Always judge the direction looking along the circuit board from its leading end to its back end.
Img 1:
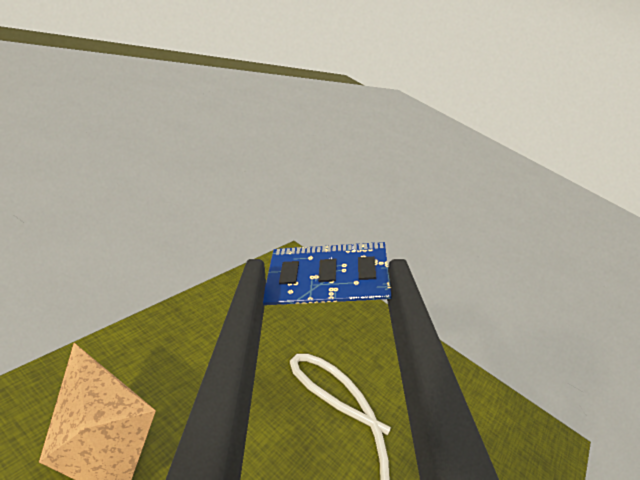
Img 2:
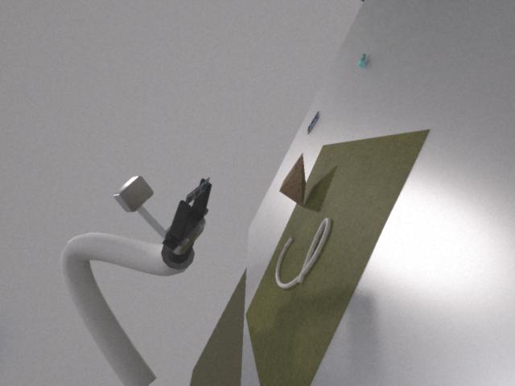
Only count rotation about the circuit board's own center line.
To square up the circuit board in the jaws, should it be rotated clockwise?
No
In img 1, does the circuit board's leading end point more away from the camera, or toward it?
Away
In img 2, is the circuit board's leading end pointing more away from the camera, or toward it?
Toward
